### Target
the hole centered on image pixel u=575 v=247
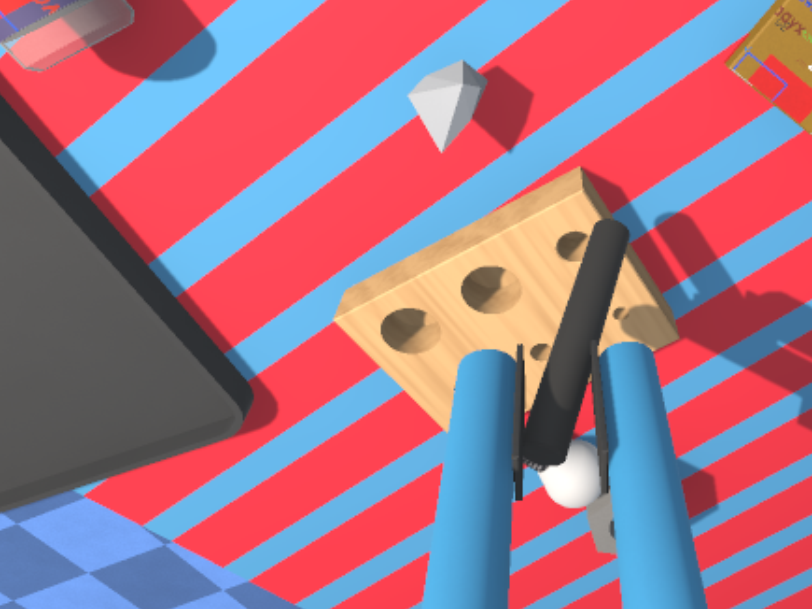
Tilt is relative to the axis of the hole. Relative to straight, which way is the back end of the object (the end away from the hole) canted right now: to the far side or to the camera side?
Far side
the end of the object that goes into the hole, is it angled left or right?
right
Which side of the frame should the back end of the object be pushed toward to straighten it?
Right
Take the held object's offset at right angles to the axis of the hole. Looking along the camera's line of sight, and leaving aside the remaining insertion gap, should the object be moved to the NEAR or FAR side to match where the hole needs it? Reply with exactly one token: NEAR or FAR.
FAR
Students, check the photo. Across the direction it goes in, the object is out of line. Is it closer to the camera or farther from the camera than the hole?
Closer
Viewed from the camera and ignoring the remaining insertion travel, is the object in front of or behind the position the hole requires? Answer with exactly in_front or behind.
in_front
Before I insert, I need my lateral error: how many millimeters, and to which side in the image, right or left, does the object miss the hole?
11.3 mm, right
